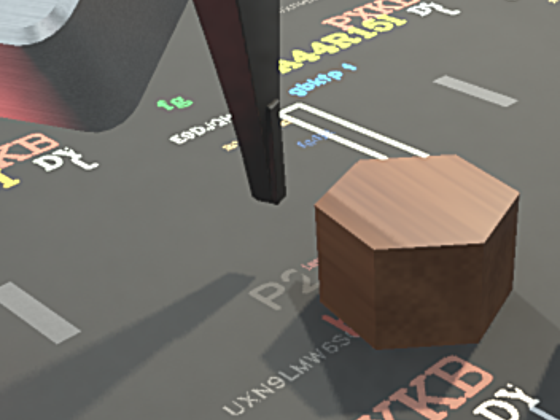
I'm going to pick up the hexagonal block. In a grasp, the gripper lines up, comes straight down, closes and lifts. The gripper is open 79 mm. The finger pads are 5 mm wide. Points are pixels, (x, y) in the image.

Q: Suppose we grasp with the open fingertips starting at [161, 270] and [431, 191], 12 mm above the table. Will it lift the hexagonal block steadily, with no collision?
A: No.
